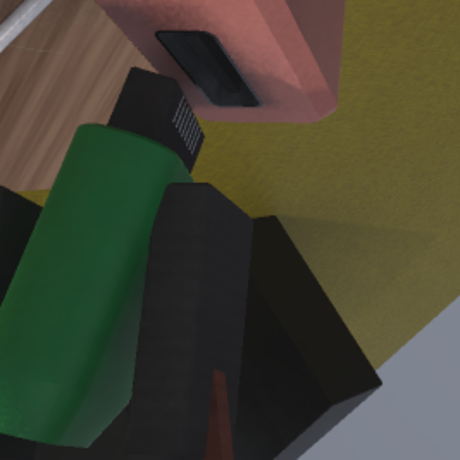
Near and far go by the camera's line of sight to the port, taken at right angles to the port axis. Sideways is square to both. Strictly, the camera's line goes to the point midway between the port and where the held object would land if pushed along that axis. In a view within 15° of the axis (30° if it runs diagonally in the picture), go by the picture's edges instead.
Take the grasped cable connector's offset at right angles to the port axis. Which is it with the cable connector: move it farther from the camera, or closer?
Move it closer to the camera, 3.6 mm.

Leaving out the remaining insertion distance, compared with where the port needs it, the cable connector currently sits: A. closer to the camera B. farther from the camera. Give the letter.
B

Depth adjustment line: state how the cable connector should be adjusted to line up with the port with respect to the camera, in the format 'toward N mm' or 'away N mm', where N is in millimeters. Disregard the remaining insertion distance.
toward 3.6 mm

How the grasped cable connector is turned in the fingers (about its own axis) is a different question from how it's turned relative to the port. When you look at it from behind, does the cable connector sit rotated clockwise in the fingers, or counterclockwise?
clockwise

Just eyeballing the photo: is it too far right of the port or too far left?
It's too far left.

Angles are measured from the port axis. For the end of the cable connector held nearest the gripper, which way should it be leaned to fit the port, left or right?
right

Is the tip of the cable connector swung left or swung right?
It's swung right.

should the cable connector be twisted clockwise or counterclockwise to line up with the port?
counterclockwise
